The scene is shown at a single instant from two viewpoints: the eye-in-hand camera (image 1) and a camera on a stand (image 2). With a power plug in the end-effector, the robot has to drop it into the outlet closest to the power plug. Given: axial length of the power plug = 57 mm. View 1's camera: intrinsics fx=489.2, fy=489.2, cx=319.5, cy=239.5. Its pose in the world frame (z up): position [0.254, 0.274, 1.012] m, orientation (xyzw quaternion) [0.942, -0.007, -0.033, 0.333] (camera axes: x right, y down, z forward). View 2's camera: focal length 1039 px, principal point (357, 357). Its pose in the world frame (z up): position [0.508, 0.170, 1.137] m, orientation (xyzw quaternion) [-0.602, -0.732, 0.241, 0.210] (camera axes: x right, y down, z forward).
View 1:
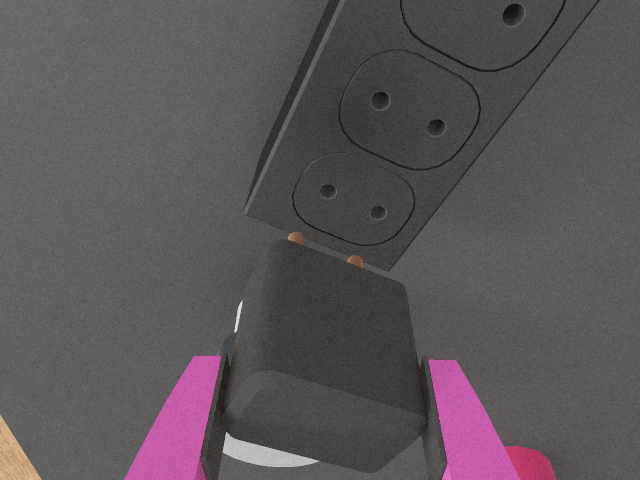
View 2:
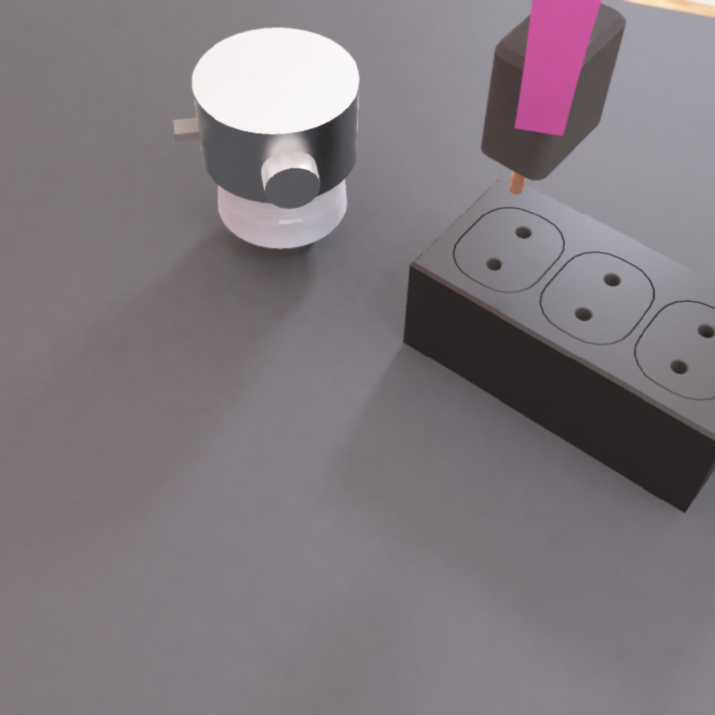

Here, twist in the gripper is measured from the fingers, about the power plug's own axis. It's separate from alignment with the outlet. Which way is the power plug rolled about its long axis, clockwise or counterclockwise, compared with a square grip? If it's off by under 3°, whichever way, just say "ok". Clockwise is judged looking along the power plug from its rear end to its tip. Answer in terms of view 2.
Clockwise
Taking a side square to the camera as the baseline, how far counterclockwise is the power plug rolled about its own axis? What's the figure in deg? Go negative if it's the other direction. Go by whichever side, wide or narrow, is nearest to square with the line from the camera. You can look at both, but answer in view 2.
-25
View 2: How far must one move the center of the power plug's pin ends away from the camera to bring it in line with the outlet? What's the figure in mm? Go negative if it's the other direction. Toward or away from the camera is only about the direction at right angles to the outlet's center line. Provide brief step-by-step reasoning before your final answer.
View 2: tip at (532, 174), outlet at (509, 248)
View 1: tip at (326, 248), outlet at (353, 202)
Let g be the gap along the axis, d the offset away from view 2's camera, and s the offset to the right in view 2
s ≈ 2.8 mm
In view 2 it looks 25.1 mm out along the axis: 0.7 g + 0.72 d = 25.1
In view 1 it looks -7.8 mm across the axis (right is positive): -1.0 d + 0.05 s = -7.8
Solving: g = 27.7 mm, d = 7.9 mm
=> -7.9
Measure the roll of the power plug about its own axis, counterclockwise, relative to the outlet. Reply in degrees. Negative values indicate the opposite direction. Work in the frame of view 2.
-1
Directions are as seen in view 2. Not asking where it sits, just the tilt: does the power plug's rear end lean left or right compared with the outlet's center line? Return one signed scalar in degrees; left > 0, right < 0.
0
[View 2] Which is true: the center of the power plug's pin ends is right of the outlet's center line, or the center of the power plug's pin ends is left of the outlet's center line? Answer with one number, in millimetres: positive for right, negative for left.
2.8
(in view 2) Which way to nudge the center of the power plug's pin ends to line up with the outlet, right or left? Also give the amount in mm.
2.8 mm left
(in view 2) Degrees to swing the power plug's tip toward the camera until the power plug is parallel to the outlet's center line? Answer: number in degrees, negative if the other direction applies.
2
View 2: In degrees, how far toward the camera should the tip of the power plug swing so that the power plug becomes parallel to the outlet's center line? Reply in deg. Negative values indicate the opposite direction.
2
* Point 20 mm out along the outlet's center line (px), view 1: (353, 240)
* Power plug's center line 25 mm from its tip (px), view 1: (325, 313)
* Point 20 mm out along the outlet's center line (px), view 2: (517, 206)
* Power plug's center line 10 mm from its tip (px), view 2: (537, 151)
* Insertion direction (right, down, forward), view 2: [-0.02, 0.61, 0.80]
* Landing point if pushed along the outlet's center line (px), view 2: (520, 233)
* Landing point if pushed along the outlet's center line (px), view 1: (329, 194)
